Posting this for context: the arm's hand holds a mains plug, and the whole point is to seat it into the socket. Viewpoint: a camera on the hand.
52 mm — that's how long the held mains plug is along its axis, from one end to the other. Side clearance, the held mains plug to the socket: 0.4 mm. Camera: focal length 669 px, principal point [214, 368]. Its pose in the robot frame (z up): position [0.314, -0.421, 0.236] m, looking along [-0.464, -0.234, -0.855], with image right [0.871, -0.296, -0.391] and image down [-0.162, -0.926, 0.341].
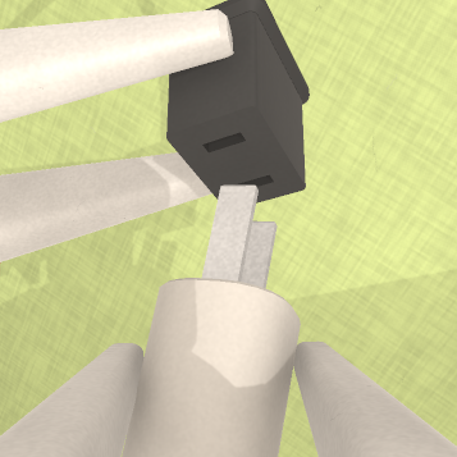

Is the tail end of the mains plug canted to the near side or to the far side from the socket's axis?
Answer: far side
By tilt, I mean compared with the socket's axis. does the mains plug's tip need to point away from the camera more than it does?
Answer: yes
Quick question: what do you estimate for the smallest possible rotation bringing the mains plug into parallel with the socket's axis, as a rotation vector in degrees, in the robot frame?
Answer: [-1, 8, 10]
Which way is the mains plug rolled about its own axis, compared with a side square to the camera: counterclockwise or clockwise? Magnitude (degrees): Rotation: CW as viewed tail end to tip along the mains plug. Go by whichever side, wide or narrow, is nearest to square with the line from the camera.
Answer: 22° counterclockwise
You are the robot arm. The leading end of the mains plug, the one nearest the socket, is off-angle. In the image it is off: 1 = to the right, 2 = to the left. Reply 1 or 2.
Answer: 1
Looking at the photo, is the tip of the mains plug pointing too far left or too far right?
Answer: It's pointing too far right.
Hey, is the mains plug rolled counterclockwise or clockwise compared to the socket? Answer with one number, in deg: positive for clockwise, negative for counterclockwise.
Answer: +8
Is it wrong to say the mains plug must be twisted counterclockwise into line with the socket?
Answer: No
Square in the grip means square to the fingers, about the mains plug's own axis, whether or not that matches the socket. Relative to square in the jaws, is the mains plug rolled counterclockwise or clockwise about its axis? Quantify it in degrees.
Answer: 19° counterclockwise
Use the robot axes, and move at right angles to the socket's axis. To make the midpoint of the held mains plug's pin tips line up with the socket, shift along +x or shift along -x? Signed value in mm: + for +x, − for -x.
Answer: -0.9
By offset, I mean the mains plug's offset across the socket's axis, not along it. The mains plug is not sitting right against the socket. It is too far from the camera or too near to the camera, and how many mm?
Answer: Too far from the camera, by 1.7 mm.
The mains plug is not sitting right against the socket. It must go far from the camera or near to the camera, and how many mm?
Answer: Near to the camera, by 1.7 mm.
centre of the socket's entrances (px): [239, 164]
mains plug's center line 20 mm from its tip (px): [229, 311]
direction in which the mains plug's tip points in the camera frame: [0.19, -0.96, 0.22]
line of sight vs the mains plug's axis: 63°
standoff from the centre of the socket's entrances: 7.5 mm
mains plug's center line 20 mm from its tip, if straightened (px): [251, 307]
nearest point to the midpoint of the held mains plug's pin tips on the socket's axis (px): [239, 199]
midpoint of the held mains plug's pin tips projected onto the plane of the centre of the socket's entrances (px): [250, 169]
